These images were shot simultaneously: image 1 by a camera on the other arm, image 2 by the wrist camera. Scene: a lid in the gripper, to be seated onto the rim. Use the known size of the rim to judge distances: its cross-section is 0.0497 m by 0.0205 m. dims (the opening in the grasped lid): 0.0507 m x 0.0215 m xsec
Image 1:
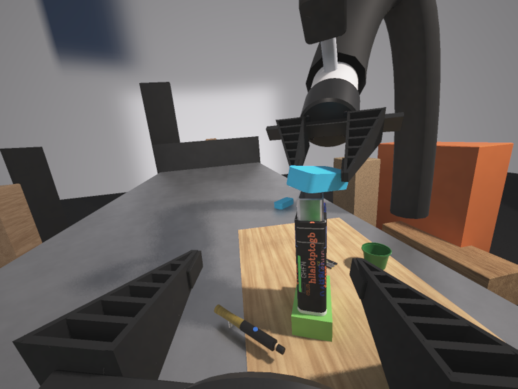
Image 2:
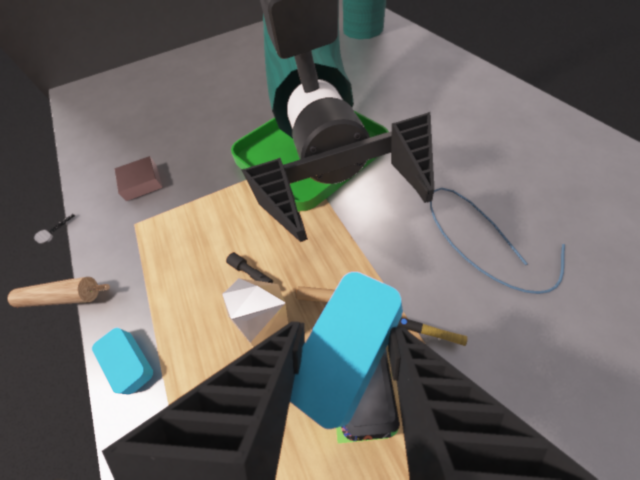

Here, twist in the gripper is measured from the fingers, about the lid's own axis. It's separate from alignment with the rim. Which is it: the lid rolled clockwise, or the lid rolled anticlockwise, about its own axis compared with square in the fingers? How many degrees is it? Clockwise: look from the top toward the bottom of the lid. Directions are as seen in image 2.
Clockwise, 28.1°

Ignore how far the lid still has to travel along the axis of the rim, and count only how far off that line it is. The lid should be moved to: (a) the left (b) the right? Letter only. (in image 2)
b

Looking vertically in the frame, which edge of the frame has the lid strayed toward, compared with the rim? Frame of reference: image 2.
The top edge

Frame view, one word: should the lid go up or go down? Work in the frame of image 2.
down

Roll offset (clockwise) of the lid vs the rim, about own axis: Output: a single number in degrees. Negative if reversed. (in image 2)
36.9

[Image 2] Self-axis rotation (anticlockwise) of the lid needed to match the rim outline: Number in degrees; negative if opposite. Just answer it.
36.9

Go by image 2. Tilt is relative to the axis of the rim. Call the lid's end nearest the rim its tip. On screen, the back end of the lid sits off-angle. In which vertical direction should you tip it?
Up

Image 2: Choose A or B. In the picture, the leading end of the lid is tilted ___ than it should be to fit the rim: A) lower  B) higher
B
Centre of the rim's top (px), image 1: (311, 191)
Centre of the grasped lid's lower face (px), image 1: (317, 186)
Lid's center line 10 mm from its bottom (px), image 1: (320, 175)
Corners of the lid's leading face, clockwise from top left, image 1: (283, 183), (324, 181), (348, 189), (308, 194)
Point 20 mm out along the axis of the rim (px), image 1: (310, 168)
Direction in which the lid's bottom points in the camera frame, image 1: [-0.14, 0.94, 0.30]
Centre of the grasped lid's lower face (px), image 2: (350, 348)
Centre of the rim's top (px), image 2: (364, 364)
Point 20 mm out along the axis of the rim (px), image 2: (367, 355)
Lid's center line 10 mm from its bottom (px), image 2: (345, 343)
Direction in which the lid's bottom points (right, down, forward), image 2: [0.28, 0.47, 0.84]
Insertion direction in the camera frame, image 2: [0.06, 0.52, 0.85]
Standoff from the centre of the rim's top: 5.8 mm
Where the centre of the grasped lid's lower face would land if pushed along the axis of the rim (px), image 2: (350, 351)
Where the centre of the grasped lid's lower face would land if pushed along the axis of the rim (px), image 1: (317, 193)
